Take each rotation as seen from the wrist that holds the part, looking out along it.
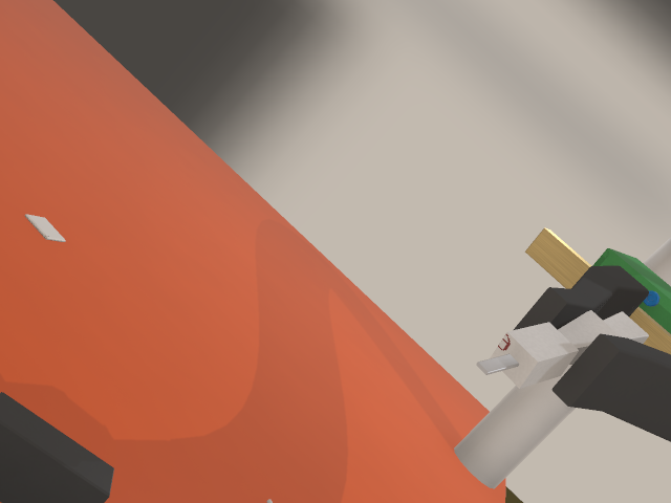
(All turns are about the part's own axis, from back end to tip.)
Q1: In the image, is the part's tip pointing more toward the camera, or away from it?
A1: toward
